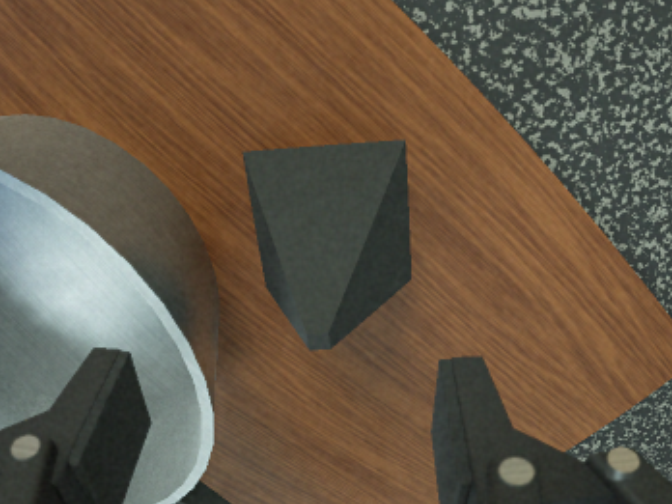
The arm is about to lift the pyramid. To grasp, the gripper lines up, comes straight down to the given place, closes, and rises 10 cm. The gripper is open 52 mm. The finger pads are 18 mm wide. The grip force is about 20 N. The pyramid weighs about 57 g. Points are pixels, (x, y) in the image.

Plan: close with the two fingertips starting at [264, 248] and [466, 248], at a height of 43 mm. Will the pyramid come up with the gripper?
Yes
